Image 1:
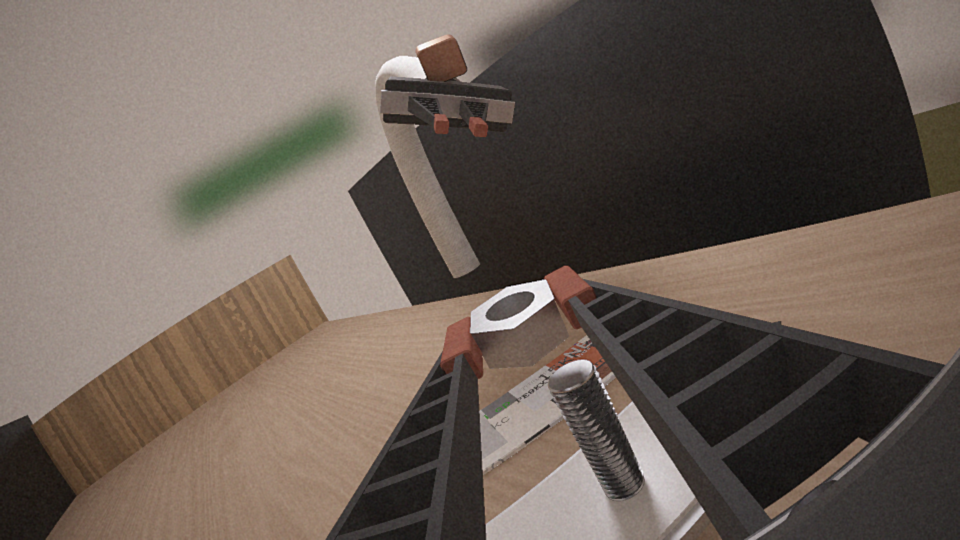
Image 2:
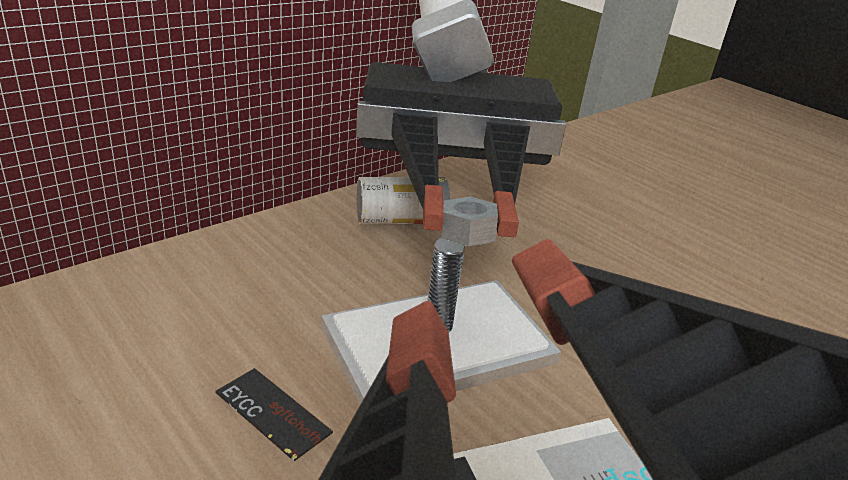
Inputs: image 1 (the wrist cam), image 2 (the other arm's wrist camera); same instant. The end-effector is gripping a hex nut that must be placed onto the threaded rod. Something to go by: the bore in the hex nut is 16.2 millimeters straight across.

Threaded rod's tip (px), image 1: (570,374)
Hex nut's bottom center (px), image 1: (527,341)
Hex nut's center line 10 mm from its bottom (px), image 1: (514,315)
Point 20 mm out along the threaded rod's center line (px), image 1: (542,319)
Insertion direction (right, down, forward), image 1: [0.47, 0.86, 0.18]
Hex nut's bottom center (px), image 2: (468,233)
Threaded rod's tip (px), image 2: (449,244)
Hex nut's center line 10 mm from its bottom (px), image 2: (469,214)
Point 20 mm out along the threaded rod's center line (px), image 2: (454,210)
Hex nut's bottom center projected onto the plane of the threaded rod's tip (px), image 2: (464,255)
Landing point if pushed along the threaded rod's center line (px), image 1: (544,373)

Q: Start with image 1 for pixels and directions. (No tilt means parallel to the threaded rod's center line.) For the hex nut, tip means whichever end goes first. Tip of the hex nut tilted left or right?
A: Left

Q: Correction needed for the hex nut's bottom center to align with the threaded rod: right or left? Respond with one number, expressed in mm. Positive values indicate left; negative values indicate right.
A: -7

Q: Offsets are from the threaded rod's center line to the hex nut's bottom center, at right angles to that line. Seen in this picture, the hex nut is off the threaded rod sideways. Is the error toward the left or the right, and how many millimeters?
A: Toward the left, 7 mm

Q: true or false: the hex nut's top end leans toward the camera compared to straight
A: true

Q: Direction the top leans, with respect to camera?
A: Toward the camera.

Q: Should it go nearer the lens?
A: Yes

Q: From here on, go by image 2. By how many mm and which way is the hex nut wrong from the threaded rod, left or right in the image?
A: 8 mm right

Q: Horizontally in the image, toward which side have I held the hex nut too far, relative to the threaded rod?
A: The right.

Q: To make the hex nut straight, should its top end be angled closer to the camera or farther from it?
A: It should be angled closer to the camera.

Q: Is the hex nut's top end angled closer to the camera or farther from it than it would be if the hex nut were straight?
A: It's angled farther from the camera.
